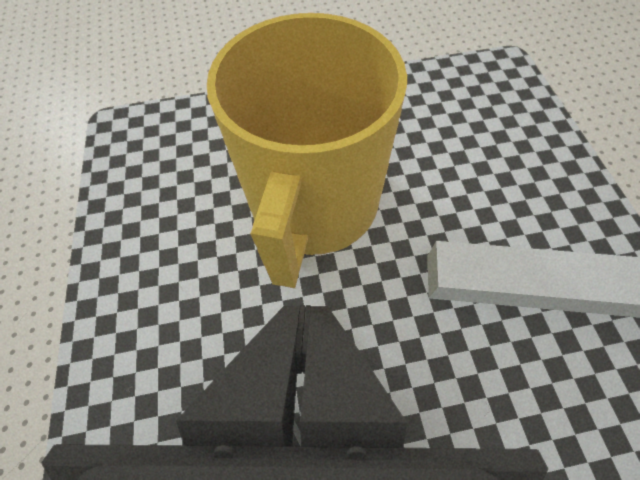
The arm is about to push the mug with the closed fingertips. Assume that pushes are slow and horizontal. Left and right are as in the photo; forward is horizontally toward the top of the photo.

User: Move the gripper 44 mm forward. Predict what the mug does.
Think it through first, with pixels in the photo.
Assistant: The push goes from [306, 314] to [307, 227].
In the photo, it goes mostly up.
The center of mass is at [309, 165]. Projected to the push's height, it's at [309, 170].
The push's line passes through the center of mass.
Pushing up, through the center of mass, slides it with almost no turn.
Answer: It slides along with almost no turn.
